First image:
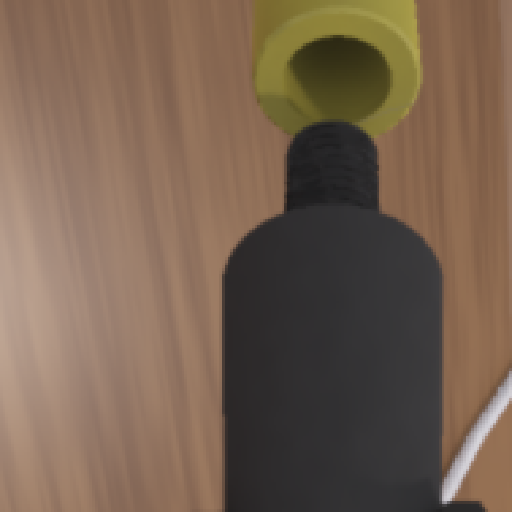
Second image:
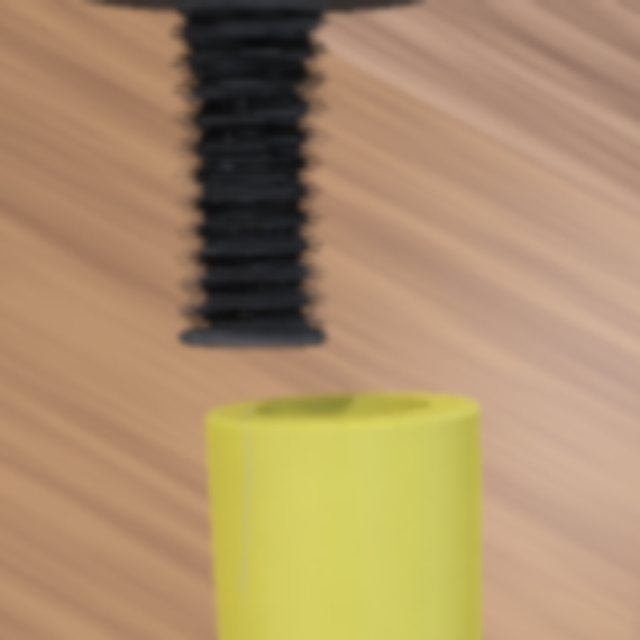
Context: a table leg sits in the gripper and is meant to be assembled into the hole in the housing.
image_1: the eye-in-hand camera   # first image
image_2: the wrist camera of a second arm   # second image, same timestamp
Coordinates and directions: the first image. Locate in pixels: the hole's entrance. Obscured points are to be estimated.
(336, 82)
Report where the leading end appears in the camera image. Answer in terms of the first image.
(332, 155)
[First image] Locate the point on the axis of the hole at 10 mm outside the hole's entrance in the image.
(339, 147)
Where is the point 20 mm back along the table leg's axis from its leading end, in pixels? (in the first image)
(332, 290)
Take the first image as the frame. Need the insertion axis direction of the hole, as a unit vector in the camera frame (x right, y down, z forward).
[-0.02, -0.83, 0.56]
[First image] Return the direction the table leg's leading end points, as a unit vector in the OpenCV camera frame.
[0.00, -0.81, 0.58]
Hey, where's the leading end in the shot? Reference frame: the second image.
(253, 344)
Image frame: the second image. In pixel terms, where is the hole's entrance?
(342, 406)
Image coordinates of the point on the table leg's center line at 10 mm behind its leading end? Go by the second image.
(251, 176)
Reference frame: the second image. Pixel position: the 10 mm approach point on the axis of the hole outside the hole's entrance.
(336, 238)
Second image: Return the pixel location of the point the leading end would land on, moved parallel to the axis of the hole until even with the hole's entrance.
(256, 404)
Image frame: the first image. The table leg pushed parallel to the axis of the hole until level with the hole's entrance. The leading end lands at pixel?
(331, 132)
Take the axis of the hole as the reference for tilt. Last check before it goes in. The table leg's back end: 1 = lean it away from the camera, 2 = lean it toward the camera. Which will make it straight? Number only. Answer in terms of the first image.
1
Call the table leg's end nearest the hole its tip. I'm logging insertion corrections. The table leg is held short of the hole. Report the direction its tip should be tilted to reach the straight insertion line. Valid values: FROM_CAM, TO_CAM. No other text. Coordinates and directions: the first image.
TO_CAM
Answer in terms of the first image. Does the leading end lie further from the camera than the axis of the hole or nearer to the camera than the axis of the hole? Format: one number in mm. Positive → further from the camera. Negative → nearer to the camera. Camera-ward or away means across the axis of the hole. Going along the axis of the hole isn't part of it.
+6
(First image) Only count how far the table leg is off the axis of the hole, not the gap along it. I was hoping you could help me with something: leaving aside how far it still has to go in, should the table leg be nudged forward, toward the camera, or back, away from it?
forward
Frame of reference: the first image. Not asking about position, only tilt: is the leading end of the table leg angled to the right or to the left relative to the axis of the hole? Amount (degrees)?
1 degree right
